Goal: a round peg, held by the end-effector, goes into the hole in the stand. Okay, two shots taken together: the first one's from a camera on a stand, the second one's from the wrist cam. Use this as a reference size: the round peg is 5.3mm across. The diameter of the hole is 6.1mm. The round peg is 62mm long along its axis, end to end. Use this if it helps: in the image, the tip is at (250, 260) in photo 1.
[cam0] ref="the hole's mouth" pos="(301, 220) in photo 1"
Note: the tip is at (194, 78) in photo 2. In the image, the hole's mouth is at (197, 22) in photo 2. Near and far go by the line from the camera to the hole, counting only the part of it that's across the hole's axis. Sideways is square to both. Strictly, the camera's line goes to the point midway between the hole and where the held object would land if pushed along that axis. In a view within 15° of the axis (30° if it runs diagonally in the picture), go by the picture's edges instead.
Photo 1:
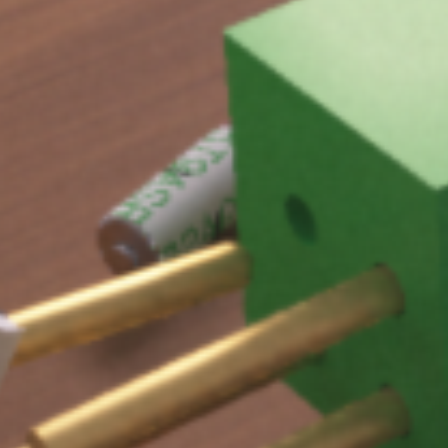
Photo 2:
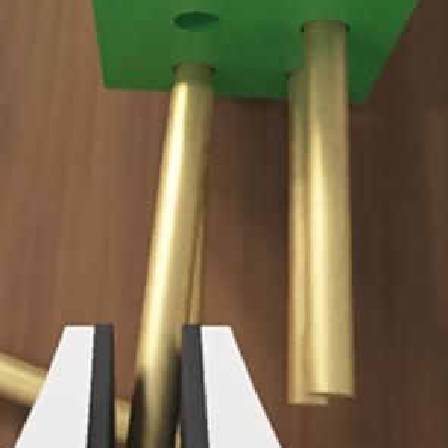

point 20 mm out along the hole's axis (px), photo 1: (148, 290)
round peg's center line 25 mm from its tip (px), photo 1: (46, 329)
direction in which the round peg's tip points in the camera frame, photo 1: [0.86, -0.21, 0.47]
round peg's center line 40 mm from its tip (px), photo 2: (154, 415)
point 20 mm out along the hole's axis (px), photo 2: (190, 174)
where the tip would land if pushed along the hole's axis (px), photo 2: (196, 29)
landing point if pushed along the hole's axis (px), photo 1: (302, 237)
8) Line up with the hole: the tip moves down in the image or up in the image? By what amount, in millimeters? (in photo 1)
up, 2 mm
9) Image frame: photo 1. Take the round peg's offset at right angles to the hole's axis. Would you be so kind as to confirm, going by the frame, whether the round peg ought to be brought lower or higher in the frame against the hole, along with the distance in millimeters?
Higher, 2 mm
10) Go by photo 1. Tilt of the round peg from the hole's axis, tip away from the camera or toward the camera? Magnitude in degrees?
0°
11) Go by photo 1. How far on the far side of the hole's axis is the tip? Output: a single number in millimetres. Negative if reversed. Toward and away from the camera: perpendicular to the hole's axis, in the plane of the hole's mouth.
2
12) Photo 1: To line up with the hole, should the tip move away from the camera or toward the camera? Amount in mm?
toward, 2 mm
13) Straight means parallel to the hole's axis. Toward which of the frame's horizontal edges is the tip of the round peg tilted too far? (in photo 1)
Toward the bottom edge
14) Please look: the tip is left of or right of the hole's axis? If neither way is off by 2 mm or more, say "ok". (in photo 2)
ok
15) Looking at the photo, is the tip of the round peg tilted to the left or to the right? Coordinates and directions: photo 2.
To the right.
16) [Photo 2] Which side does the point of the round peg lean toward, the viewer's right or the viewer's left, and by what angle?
The viewer's right, 4°
